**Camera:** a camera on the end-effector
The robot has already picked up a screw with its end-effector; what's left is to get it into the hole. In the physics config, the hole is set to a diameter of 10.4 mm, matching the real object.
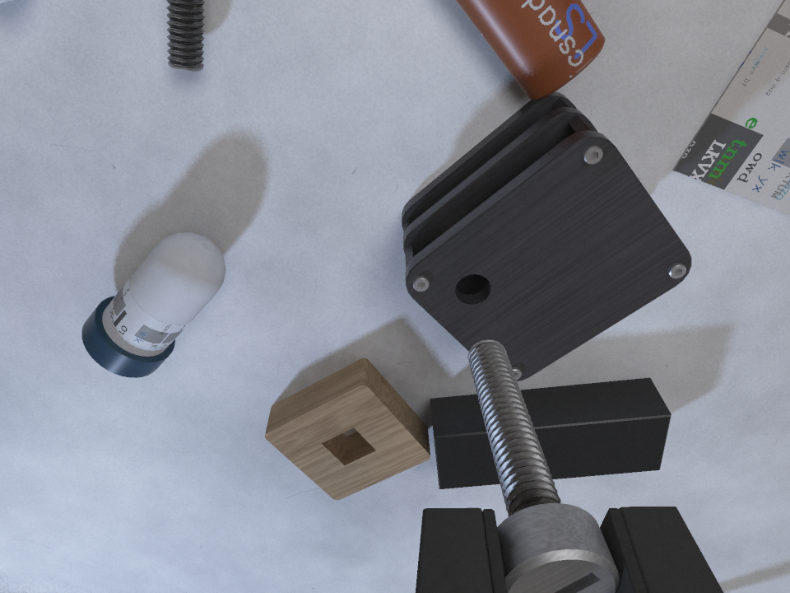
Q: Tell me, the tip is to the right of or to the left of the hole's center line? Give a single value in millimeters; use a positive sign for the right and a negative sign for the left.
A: -0.5

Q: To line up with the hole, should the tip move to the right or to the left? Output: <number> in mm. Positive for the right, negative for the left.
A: +0.5

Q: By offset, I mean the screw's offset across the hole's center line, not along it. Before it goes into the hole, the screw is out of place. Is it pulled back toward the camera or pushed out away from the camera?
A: Pushed out

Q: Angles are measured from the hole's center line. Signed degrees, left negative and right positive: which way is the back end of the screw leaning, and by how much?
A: +2°

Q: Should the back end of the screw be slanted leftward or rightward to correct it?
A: It should be slanted leftward.

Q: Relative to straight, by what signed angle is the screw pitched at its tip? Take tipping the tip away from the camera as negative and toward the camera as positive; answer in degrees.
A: -4°
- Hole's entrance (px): [473, 289]
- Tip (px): [486, 354]
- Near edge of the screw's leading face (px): [483, 339]
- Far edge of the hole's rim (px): [476, 303]
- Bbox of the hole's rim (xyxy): [455, 274, 490, 304]
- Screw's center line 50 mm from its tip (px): [536, 514]
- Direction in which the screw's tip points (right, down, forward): [-0.04, -0.49, 0.87]
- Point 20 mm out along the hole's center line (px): [483, 331]
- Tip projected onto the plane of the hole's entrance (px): [472, 295]
